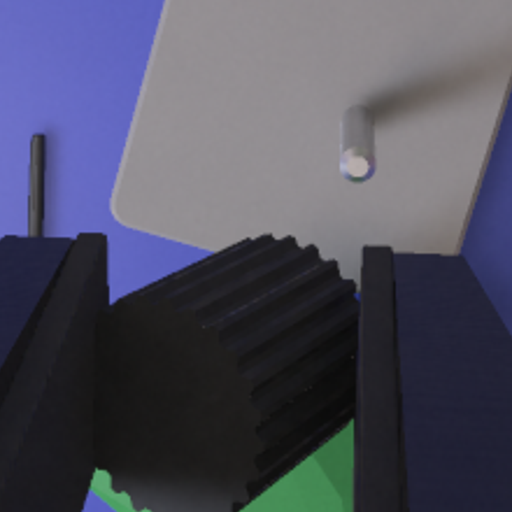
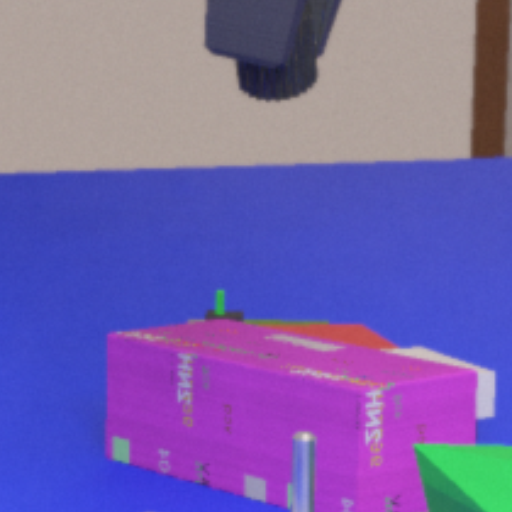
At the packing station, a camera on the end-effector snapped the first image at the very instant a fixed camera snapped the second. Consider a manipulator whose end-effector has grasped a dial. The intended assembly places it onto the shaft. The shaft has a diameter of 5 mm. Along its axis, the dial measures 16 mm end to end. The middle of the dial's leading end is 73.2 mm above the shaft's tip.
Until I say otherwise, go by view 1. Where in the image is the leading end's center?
(286, 335)
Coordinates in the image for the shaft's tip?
(357, 166)
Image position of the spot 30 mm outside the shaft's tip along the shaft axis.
(357, 236)
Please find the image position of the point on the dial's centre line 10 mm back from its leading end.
(211, 382)
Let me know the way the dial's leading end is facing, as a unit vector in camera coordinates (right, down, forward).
[0.51, -0.12, 0.85]
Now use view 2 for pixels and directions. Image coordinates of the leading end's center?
(278, 79)
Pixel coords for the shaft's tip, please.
(304, 432)
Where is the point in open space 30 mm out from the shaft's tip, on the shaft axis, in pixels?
(308, 290)
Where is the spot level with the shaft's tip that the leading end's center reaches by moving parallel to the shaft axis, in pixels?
(270, 436)
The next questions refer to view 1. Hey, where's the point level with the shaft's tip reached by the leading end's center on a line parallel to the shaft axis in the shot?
(316, 123)
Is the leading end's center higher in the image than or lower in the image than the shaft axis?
higher
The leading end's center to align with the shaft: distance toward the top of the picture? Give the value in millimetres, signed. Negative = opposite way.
-6
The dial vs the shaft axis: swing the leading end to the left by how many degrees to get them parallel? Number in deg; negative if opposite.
+29.1
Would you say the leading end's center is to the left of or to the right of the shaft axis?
left
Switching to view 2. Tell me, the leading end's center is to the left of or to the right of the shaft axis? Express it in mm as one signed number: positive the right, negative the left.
-7
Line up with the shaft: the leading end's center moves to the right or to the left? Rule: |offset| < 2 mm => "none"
right
